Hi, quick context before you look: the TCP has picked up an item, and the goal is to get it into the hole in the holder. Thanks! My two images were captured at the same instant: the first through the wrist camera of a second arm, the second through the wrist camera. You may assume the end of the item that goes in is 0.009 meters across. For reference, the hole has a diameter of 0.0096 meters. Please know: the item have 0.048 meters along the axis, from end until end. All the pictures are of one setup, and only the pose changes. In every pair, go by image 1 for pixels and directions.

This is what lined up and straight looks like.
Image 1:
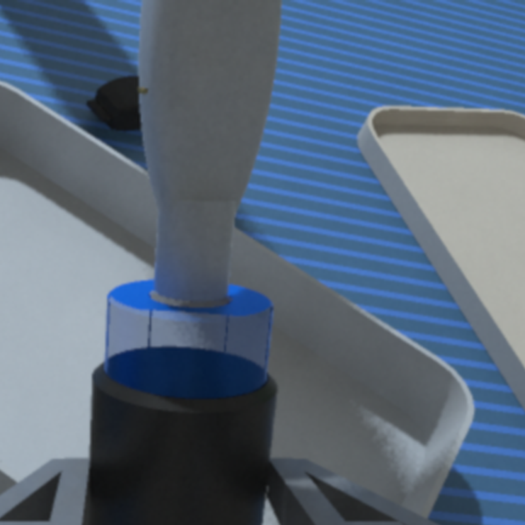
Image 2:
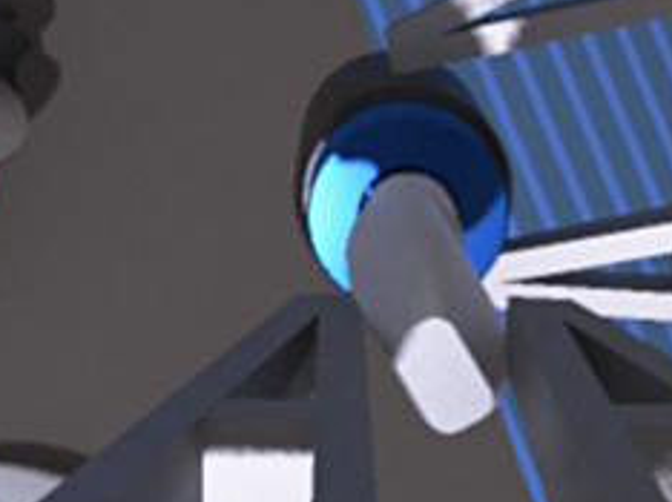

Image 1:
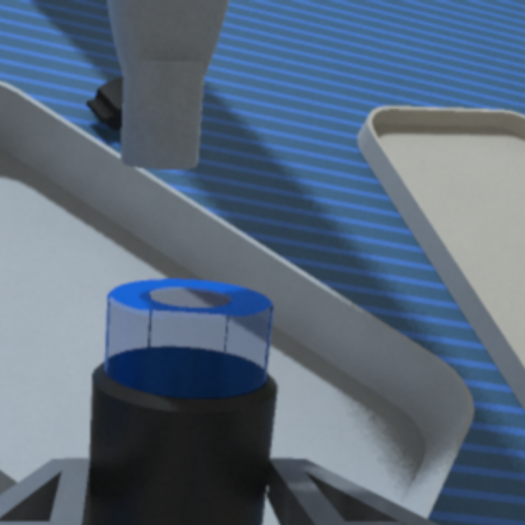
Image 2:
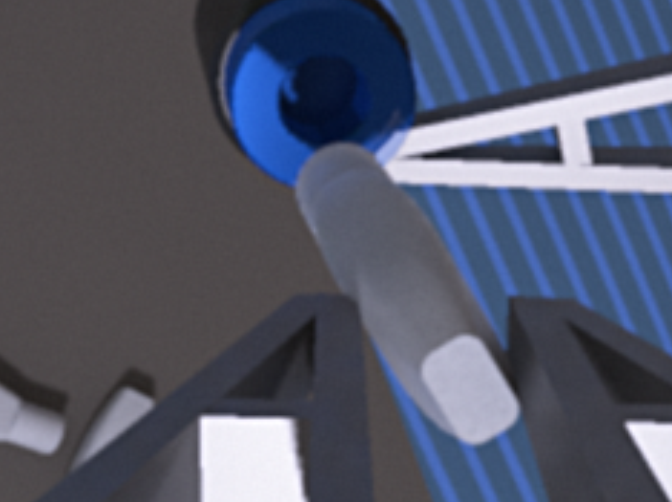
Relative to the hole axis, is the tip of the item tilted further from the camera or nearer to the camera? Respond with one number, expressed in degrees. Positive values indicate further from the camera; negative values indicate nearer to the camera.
2
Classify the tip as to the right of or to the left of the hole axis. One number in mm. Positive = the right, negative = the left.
-5
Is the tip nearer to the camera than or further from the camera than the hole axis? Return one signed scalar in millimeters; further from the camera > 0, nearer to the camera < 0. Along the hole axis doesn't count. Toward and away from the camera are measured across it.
1
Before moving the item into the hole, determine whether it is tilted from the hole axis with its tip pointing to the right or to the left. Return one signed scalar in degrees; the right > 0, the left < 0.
0
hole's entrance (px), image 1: (190, 296)
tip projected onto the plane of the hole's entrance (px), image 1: (151, 292)
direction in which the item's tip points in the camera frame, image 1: [-0.03, 0.92, 0.39]
